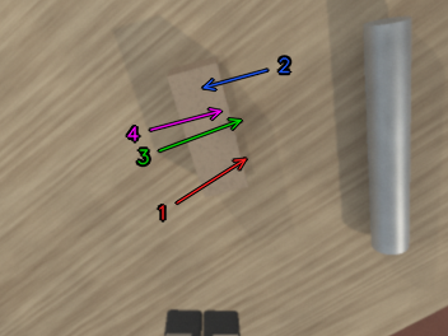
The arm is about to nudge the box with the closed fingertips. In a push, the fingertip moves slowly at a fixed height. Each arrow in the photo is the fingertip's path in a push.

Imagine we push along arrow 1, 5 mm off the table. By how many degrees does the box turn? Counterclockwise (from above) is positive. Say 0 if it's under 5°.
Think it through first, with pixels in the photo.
The push goes from [176, 203] to [245, 159].
In the photo, it goes mostly right.
The center of mass is at [210, 128].
The push's line passes below the center of mass.
Pushing right, below the center of mass, turns it counterclockwise.
Answer: 37
